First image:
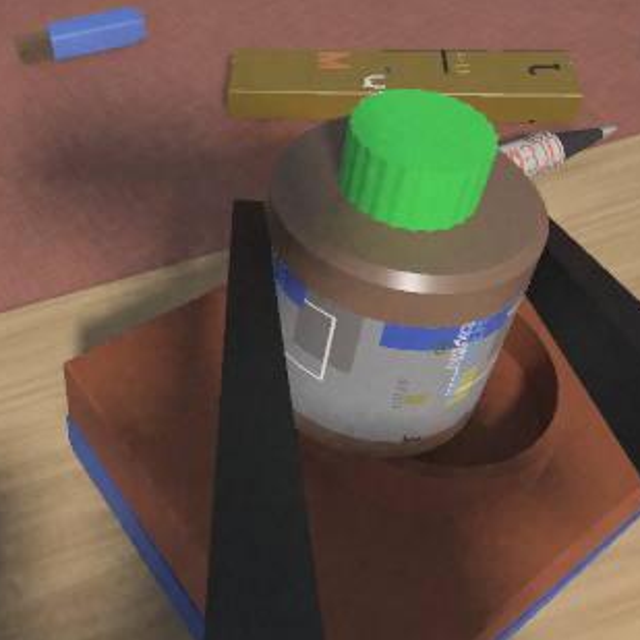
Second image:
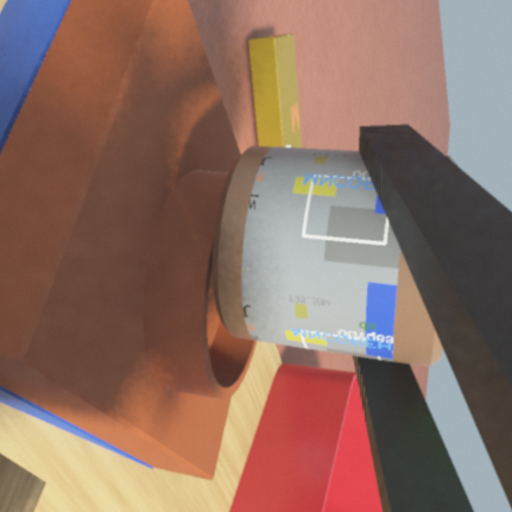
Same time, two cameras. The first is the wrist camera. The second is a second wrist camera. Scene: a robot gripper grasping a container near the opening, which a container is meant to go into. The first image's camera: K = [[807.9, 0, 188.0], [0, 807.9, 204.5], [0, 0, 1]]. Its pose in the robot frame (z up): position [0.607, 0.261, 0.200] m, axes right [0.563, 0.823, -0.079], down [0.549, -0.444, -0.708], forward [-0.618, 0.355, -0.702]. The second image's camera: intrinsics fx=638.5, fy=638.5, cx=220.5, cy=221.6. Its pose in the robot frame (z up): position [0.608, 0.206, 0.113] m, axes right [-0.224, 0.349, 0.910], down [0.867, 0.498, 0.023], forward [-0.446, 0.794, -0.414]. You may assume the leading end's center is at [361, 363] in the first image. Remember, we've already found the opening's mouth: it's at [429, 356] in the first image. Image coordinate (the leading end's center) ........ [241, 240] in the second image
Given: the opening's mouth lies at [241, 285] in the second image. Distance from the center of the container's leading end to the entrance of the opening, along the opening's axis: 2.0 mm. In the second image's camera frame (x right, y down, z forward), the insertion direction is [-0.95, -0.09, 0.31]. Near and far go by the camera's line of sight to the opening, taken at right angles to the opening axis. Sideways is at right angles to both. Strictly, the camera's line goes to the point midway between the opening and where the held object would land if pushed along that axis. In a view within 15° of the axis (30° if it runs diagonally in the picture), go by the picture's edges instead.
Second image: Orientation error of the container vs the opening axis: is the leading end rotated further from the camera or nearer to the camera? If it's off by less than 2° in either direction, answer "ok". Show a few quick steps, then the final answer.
If it were straight, the container would be seen about 74° from end-on
It's seen about 74° from end-on
Its back end leans 74 - 74 = 0°
Final answer: ok
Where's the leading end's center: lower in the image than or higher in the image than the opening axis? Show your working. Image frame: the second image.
Leading end at [241, 240], opening at [241, 285]
Gap along the axis ≈ 2.0 mm
Pushed straight in, it lands at [234, 240]
Its miss has a component of 44.4 px toward the top of the picture
Scale that way ≈ 3.81 px/mm
Offset = 44.4 / 3.81 = 11.7 mm
Final answer: higher
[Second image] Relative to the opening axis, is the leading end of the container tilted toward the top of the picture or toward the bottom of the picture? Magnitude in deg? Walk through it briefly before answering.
Leading end at [241, 240]
30 mm back along its center line: [361, 252]
If it were straight, that would be at [361, 252]
The difference has a component of 0.1 px toward the bottom of the picture
At about 4.18 px/mm, that's 0.1 / 4.18 = 0.0 mm
Its back end leans asin(0.0 / 30) = 0° that way
Final answer: 0°
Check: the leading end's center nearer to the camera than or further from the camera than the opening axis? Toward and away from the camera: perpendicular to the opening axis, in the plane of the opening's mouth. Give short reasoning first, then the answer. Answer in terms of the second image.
The second image: leading end at [241, 240], opening at [241, 285]
The first image: leading end at [361, 363], opening at [429, 356]
Let g be the gap along the axis, d the offset away from the second image's camera, and s the offset downward in the second image
s ≈ -11.7 mm
In the second image it looks -1.3 mm out along the axis: 0.96 g + 0.27 d + 0.01 s = -1.3
In the first image it looks -6.5 mm out along the axis: 0.67 g + 0.74 d - 0.06 s = -6.5
Solving: g = 2.0 mm, d = -11.6 mm
Final answer: nearer
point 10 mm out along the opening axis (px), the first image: [439, 326]
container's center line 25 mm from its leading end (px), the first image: [382, 282]
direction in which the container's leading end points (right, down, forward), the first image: [-0.03, 0.76, 0.65]
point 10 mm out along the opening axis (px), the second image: [277, 290]
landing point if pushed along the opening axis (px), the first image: [359, 368]
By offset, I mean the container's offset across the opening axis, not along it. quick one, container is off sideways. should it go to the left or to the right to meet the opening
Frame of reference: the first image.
to the right
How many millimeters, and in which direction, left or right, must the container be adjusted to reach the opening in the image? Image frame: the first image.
13.1 mm, right
